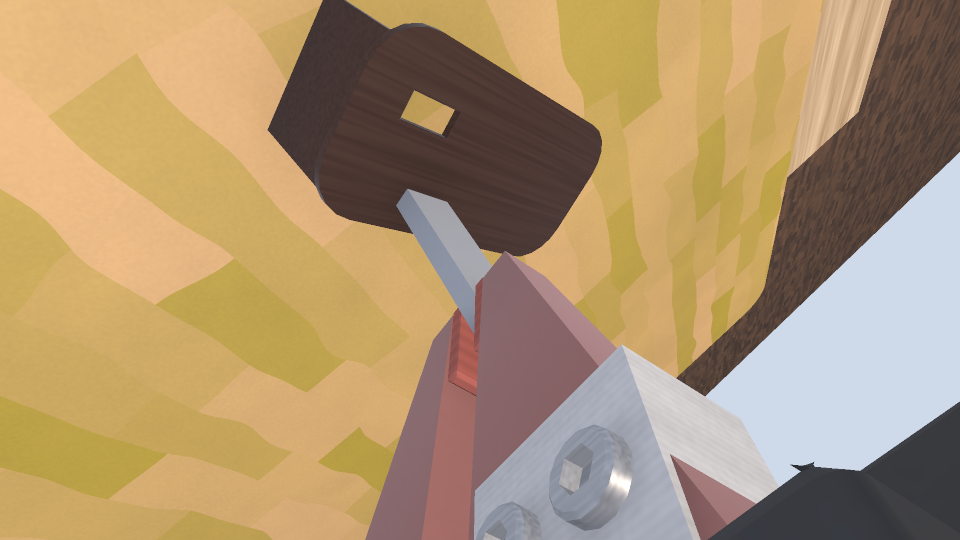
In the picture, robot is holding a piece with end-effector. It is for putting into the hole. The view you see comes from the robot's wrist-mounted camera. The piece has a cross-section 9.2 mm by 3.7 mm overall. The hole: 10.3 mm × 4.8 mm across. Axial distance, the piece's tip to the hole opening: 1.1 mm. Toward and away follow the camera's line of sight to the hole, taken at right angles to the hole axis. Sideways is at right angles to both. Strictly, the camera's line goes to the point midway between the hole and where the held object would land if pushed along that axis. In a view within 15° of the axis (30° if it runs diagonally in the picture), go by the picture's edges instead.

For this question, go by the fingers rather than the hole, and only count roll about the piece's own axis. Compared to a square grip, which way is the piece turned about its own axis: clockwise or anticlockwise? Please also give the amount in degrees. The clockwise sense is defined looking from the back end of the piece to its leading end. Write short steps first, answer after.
Across its leading end, its midline runs from (416, 211) to (427, 195)
Square in the fingers, that would run from (416, 211) to (427, 195)
So it's rolled about 0°
Answer: 0 degrees
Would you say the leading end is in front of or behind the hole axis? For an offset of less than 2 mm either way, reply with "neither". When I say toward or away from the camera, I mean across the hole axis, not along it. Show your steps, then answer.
Leading end at (422, 203), hole at (432, 116)
Gap along the axis ≈ 1.1 mm
Pushed straight in, it lands at (418, 200)
Its miss has a component of 43.9 px away from the viewer
Scale that way ≈ 4.5 px/mm
Offset = 43.9 / 4.5 = 9.8 mm
Answer: Behind
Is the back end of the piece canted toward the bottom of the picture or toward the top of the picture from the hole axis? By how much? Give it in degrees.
9 degrees down
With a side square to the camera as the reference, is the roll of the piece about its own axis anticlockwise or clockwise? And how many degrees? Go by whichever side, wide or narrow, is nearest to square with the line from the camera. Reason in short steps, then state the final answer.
Across its leading end, its midline runs from (416, 211) to (427, 195)
Square to the camera, that would run from (413, 209) to (431, 197)
So it's rolled about 30° anticlockwise
Answer: 30 degrees anticlockwise
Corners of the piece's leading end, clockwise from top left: (407, 188), (447, 201), (436, 217), (396, 205)
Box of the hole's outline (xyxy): [400, 90, 461, 139]
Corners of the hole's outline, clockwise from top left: (415, 90), (461, 113), (447, 139), (400, 119)
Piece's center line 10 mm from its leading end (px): (446, 240)
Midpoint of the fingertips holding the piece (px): (487, 306)
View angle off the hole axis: 40 degrees
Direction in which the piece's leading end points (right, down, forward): [-0.46, -0.68, 0.58]
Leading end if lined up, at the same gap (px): (435, 119)
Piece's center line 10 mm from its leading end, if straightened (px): (454, 234)
